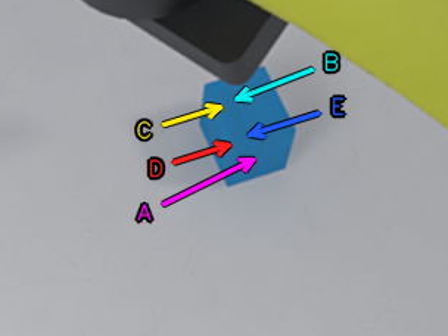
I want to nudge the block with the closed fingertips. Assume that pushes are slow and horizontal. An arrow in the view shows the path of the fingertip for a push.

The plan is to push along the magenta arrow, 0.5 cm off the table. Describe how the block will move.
It slides, and turns counterclockwise by about 35° (seen from above).
